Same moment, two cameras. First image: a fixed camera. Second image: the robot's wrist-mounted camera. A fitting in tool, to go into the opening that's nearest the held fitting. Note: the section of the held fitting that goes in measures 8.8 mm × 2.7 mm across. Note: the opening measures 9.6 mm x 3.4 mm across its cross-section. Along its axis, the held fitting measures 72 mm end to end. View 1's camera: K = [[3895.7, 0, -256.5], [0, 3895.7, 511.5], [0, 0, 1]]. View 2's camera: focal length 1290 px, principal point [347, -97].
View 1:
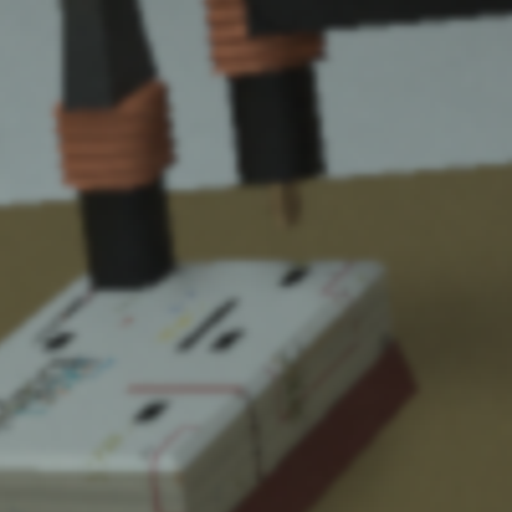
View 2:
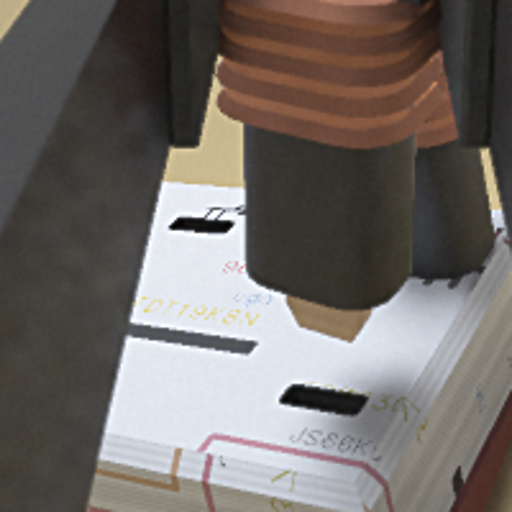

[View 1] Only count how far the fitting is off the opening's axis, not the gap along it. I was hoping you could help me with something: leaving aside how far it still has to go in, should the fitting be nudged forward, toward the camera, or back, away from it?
forward

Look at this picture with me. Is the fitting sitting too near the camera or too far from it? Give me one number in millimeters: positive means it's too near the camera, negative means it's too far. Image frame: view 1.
-2.1 mm

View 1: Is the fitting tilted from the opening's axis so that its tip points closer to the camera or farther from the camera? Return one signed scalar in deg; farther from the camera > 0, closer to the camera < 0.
-11

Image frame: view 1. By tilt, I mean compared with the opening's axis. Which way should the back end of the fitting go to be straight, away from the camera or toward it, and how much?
Toward the camera, 11 degrees.

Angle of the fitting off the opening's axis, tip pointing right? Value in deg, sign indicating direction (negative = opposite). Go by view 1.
0
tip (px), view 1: [288, 226]
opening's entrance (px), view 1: [295, 276]
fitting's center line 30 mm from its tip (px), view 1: [267, 41]
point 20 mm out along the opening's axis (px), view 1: [282, 157]
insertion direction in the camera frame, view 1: [0.15, 0.94, 0.32]
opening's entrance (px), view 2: [323, 399]
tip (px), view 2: [328, 329]
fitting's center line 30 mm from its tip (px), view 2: [329, 57]
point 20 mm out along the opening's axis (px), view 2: [284, 230]
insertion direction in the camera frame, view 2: [0.18, 0.94, 0.28]
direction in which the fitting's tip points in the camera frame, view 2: [-0.01, 0.95, 0.30]
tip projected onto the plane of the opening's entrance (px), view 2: [342, 396]
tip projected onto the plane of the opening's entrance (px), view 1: [293, 273]

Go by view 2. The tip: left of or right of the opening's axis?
right
